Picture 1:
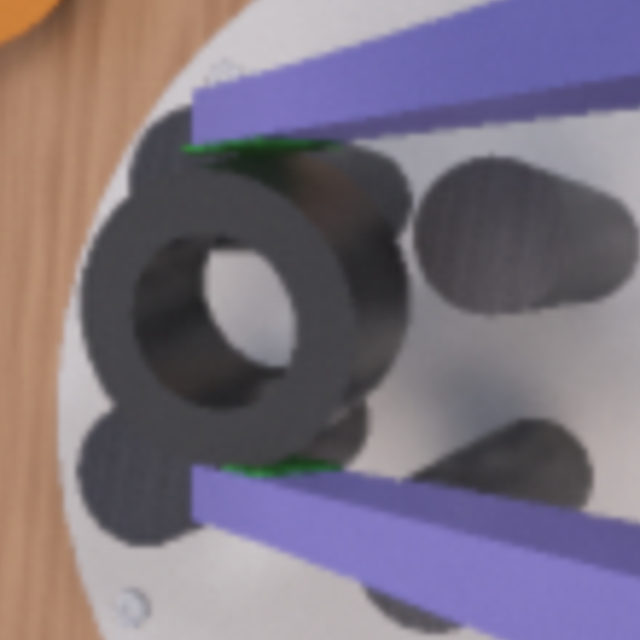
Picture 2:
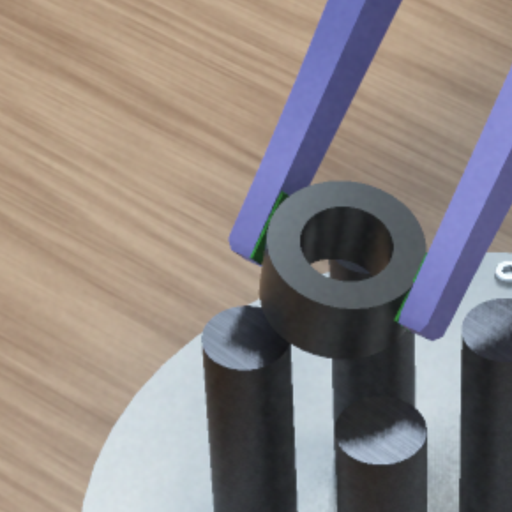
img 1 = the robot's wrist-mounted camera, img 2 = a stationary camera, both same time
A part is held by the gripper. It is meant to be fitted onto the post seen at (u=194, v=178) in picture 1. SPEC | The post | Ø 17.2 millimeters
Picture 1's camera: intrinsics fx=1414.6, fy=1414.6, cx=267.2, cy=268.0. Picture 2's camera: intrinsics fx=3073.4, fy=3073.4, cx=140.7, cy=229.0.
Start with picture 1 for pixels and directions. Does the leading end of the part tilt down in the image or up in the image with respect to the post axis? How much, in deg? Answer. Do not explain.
11 deg up
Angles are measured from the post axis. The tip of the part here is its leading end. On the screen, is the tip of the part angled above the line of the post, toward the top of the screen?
Yes
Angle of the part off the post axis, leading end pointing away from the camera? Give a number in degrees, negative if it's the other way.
-3
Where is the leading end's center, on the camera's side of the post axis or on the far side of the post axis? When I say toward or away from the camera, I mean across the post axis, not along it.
camera's side
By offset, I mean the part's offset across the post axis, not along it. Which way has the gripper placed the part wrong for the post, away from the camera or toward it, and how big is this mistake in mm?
Toward the camera, 14 mm.
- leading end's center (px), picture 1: (279,288)
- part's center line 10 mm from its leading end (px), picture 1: (240,308)
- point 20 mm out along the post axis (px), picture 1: (115,167)
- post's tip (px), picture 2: (246,337)
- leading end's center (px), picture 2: (336,296)
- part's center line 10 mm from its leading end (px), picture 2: (342,265)
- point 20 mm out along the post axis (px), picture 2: (241,263)
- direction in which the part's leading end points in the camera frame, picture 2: [-0.06, 0.61, 0.79]
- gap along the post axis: 7 mm
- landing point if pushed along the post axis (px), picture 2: (337,320)
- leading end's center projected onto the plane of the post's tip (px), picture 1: (300,287)
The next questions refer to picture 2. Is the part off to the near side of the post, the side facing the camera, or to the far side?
far
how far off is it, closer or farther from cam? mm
farther, 4 mm
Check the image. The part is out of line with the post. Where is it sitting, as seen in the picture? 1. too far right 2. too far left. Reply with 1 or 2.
1
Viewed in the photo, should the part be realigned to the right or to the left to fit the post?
Left
